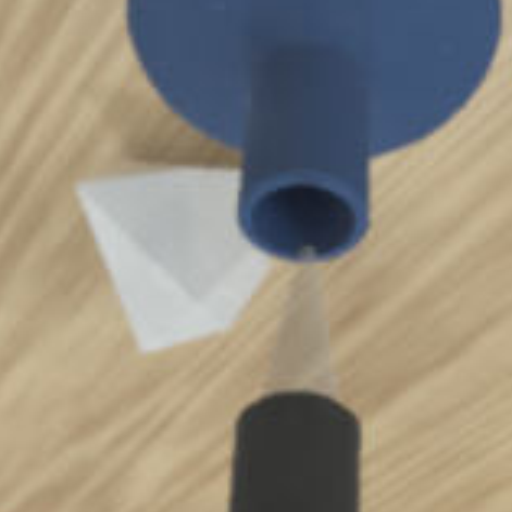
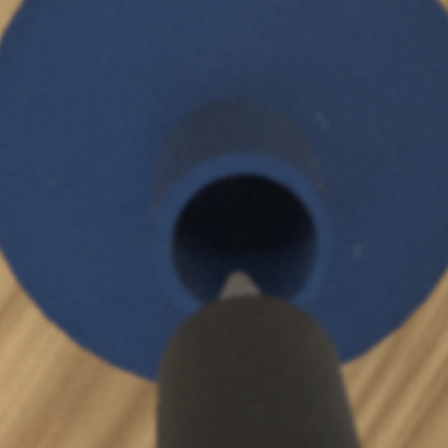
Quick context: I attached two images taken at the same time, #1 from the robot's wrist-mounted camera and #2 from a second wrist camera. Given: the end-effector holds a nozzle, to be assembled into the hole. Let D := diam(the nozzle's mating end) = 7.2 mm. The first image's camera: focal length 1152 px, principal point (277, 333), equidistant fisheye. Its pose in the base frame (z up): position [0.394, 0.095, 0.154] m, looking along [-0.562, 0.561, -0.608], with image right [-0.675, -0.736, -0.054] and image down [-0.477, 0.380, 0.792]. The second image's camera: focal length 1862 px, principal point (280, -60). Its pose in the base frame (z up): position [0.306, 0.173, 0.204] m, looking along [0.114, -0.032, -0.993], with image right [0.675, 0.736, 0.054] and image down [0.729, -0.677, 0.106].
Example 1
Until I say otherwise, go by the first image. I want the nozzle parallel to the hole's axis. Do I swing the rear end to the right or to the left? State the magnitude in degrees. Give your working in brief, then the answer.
Tip at (307, 251)
20 mm back along its center line: (298, 429)
If it were straight, that would be at (298, 429)
The difference has a component of 0.0 px to the left
At about 11.98 px/mm, that's 0.0 / 11.98 = 0.0 mm
Its rear end leans asin(0.0 / 20) = 0° that way
So: 0°
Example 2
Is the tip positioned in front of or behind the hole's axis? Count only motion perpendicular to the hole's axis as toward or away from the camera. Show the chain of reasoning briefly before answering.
The first image: tip at (307, 251), hole at (303, 221)
The second image: tip at (238, 283), hole at (244, 245)
Let g be the gap along the axis, d the offset away from the first image's camera, and s the offset to the right in the first image
s ≈ 0.5 mm
In the first image it looks 2.7 mm out along the axis: 0.73 g + 0.68 d = 2.7
In the second image it looks 2.4 mm out along the axis: 0.27 g - 0.95 d - 0.13 s = 2.4
Solving: g = 4.8 mm, d = -1.2 mm
So: in front
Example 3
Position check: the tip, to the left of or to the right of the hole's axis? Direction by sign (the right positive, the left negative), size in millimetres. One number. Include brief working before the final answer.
Tip at (307, 251), hole at (303, 221)
Gap along the axis ≈ 4.9 mm
Pushed straight in, it lands at (309, 213)
Its miss has a component of 5.6 px to the right
Scale that way ≈ 10.29 px/mm
Offset = 5.6 / 10.29 = 0.5 mm
So: 0.5
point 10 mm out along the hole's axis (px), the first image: (298, 300)
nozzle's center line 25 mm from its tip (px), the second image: (253, 416)
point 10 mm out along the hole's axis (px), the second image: (249, 287)
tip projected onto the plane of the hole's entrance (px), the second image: (236, 262)
